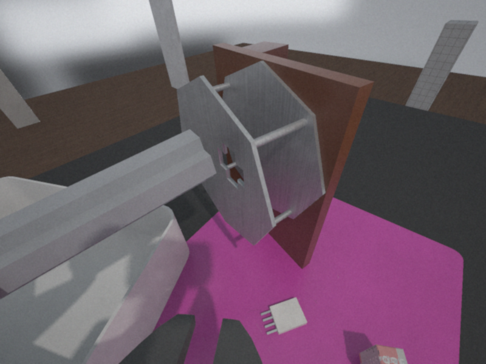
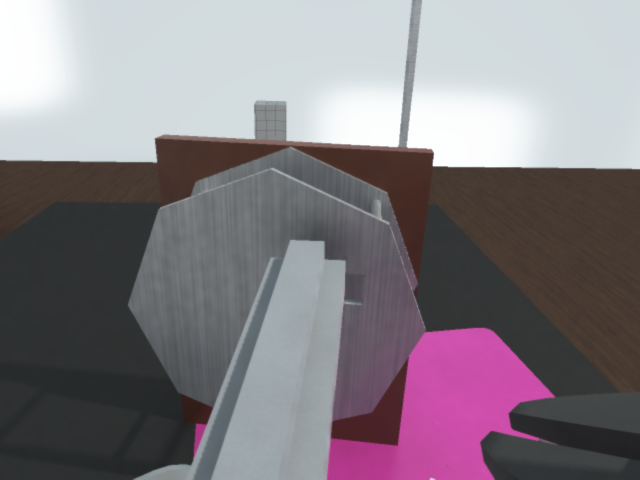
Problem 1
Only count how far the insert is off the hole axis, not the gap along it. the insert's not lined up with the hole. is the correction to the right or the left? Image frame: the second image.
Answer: to the right
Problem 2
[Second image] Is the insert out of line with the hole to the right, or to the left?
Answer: left
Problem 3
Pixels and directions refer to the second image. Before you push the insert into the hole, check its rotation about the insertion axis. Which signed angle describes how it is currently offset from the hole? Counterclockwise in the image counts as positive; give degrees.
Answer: +2.0°
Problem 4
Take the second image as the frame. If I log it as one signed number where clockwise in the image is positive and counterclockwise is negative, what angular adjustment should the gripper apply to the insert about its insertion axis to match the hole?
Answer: 2.0°
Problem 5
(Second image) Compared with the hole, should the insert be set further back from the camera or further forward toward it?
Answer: Further back
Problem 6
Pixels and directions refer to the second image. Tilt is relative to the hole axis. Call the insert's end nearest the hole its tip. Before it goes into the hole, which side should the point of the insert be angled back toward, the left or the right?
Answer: It should be angled back toward the right.
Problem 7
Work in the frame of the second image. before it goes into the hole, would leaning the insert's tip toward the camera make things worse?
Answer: yes
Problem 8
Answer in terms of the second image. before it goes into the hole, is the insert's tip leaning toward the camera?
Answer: yes
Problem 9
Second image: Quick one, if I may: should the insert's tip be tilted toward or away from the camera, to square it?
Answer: Away
